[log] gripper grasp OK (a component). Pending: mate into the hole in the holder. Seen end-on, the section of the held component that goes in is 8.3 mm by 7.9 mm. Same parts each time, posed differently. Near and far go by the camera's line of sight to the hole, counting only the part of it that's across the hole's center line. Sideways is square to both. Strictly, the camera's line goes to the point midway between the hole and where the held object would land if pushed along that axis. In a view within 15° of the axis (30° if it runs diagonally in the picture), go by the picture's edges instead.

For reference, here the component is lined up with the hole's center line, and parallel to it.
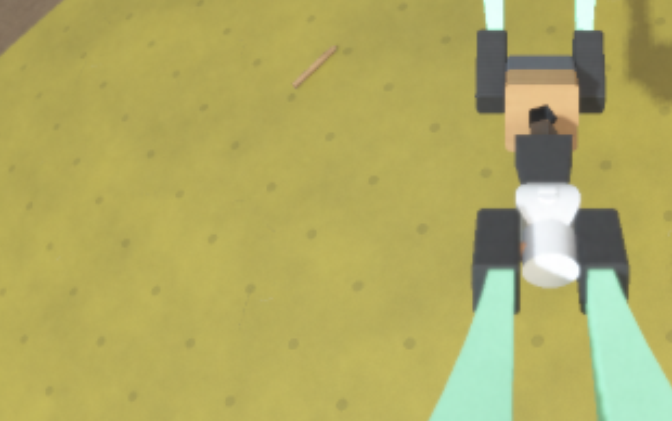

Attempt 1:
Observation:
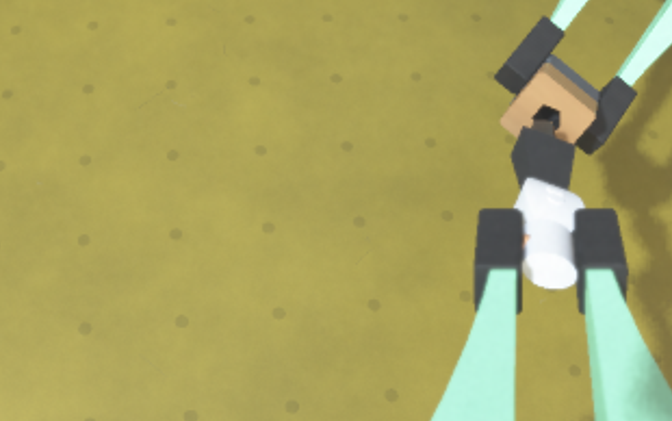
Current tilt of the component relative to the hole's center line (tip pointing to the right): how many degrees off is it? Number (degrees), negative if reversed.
-9
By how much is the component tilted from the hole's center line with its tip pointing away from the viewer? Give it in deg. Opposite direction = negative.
-3
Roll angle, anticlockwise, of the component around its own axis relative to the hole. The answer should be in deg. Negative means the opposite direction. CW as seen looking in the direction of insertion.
+16

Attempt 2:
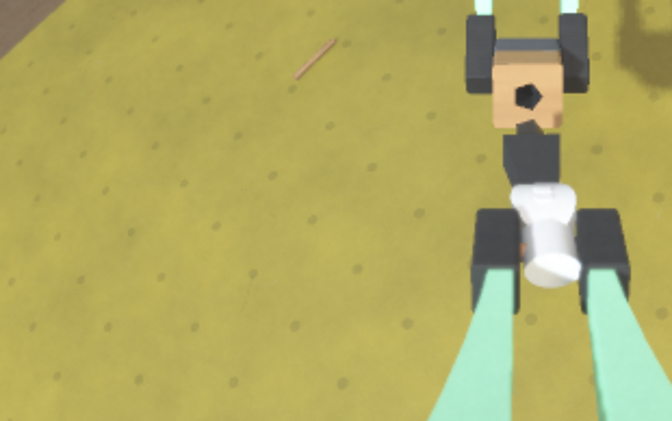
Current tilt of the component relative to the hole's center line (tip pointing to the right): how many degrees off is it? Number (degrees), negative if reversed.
-3
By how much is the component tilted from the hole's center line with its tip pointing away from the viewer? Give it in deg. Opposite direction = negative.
0
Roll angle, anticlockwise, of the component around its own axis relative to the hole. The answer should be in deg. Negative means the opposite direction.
-1

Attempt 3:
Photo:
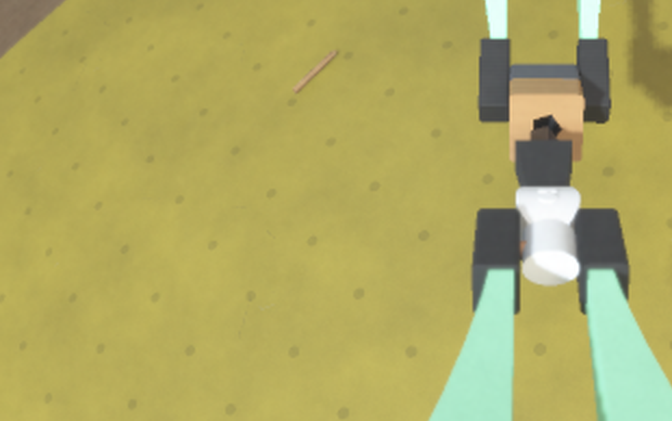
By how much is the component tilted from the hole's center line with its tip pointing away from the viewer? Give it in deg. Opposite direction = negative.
+2
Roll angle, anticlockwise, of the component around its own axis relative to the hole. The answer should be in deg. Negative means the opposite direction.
0

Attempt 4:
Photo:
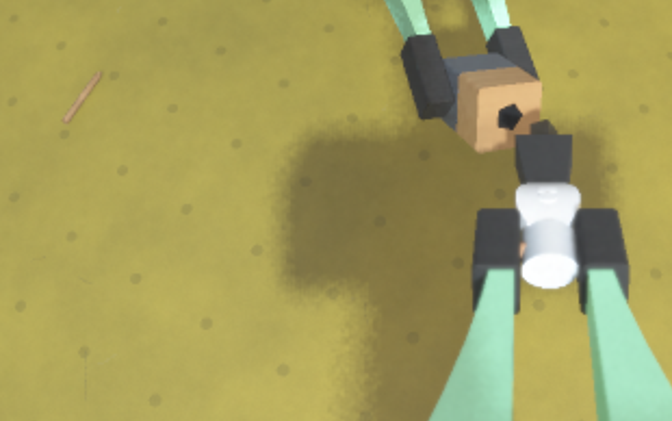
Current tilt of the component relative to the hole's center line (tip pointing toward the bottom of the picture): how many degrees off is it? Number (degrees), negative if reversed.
-17
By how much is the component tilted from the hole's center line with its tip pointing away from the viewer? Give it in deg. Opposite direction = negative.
+23
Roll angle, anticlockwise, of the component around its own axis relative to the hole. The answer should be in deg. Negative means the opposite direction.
+3

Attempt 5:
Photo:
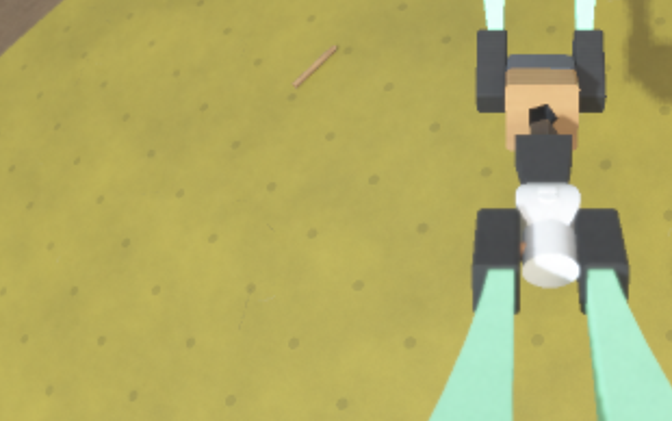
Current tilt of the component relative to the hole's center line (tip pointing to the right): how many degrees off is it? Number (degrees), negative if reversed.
0
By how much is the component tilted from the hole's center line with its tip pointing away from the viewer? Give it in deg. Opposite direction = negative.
0
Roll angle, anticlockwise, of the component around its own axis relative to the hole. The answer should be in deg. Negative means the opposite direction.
0
